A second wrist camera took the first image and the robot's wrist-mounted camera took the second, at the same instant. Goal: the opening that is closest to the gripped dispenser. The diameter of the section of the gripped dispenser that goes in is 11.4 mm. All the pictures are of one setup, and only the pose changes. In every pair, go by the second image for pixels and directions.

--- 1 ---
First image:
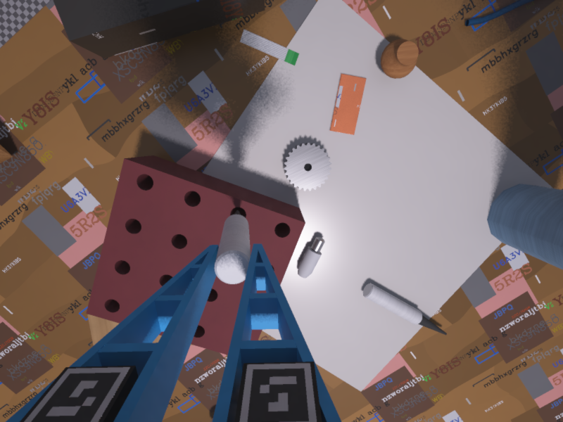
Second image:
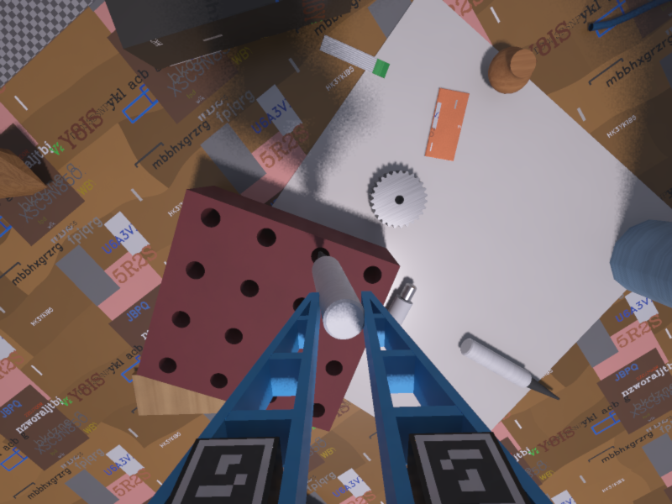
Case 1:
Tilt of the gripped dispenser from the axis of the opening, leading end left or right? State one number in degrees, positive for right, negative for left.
-6
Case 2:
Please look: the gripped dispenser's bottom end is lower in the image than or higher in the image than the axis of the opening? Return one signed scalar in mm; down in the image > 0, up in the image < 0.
-2.9
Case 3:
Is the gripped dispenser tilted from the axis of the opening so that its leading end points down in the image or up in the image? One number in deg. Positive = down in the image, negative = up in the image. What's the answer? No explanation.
0

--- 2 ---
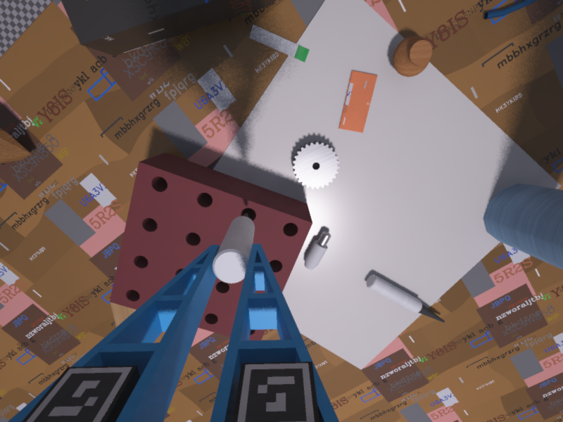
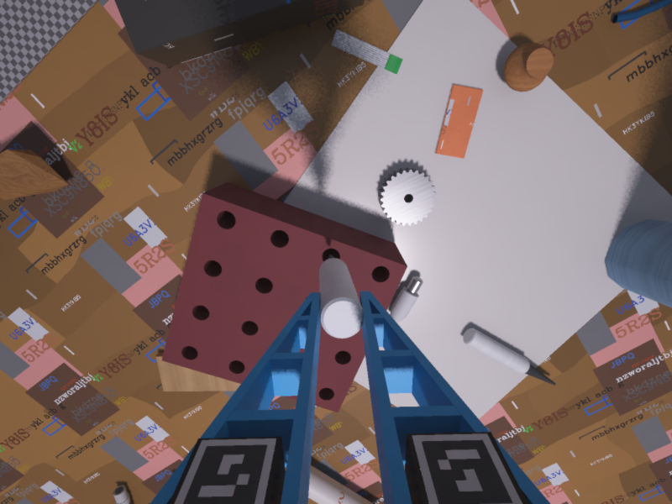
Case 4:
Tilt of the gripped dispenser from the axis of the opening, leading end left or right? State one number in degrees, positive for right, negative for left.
-3
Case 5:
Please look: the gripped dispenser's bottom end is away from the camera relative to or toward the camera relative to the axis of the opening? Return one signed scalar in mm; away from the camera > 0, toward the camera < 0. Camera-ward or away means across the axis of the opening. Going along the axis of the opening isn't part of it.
-4.4
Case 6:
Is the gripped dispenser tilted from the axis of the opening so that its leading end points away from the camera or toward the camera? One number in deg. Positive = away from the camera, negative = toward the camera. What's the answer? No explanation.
8

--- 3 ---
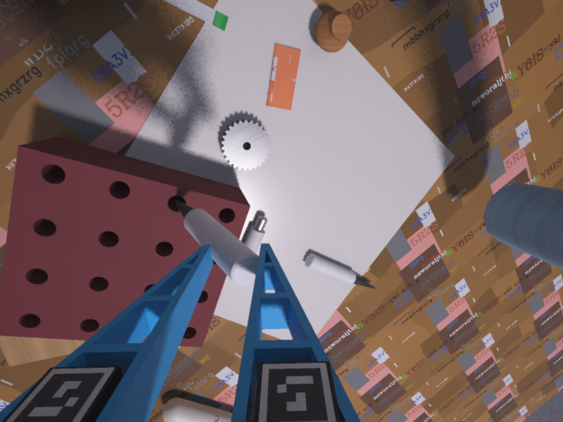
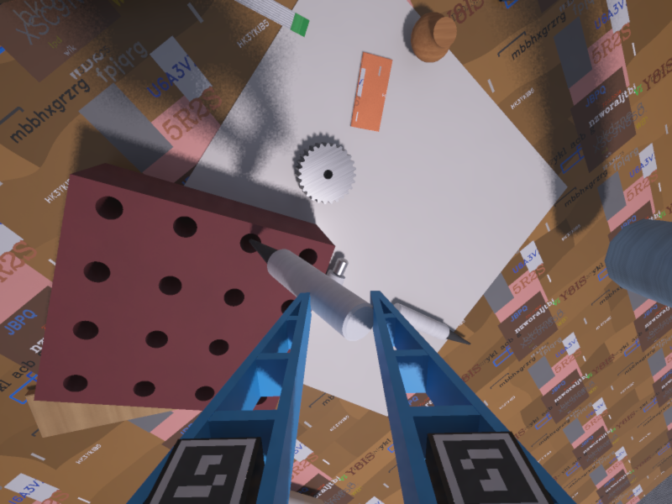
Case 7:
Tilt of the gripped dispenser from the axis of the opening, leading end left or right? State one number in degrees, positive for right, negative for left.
-18
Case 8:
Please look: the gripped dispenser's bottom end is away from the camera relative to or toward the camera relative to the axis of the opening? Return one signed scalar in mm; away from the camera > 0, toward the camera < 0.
-1.8
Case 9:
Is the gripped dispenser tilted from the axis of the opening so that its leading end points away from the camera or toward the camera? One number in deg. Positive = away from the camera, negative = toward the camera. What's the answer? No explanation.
-3

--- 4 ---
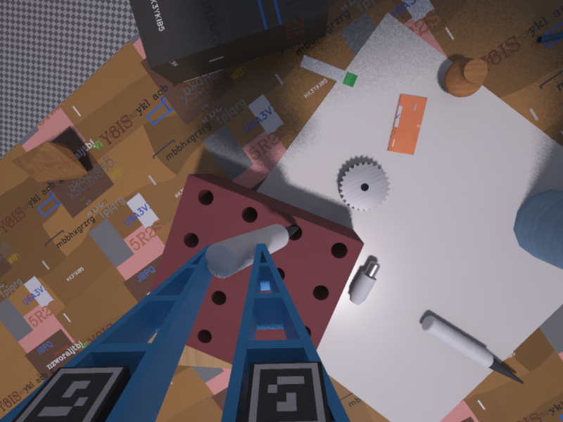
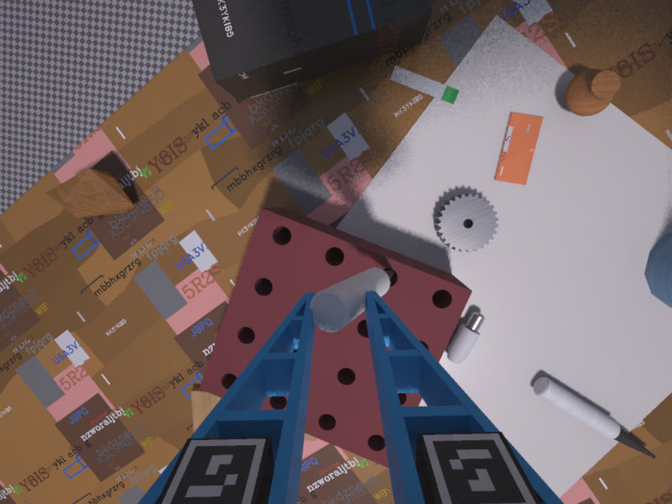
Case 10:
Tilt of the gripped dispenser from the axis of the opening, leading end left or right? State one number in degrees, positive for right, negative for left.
16
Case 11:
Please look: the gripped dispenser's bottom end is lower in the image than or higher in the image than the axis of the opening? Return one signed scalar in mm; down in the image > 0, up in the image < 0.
-4.0
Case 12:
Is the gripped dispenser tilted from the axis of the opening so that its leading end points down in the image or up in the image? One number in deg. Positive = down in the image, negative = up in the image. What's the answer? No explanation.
3
